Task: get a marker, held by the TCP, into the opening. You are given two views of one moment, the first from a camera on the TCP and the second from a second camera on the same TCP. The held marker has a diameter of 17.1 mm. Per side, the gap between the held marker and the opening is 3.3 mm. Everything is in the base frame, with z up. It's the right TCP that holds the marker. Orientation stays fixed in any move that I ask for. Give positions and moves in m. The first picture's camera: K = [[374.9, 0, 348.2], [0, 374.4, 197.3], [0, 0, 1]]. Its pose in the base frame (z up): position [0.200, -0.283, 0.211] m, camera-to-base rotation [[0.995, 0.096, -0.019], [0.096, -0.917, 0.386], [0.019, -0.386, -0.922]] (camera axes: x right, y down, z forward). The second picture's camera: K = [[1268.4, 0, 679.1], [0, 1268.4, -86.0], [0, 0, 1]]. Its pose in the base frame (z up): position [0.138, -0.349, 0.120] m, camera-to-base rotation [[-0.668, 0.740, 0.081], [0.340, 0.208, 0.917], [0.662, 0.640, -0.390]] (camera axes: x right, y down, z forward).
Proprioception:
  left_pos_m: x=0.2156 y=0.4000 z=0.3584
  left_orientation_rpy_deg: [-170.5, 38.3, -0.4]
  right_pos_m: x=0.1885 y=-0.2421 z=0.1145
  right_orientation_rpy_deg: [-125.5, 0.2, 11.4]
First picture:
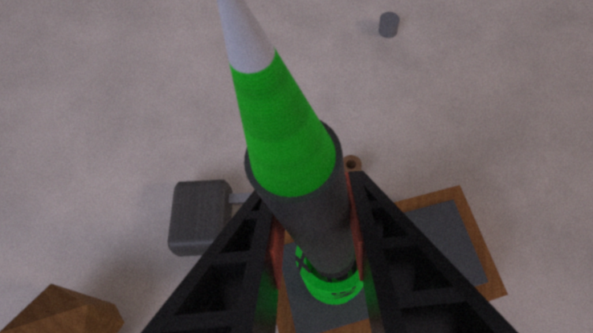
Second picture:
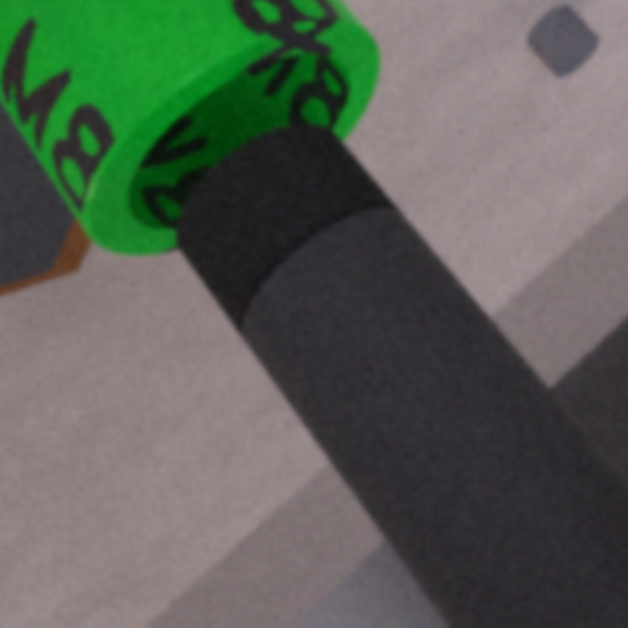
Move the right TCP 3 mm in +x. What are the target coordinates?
x=0.1915 y=-0.2421 z=0.1145
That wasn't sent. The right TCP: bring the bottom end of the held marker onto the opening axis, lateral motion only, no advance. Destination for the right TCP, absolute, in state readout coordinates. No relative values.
x=0.1881 y=-0.2396 z=0.1145
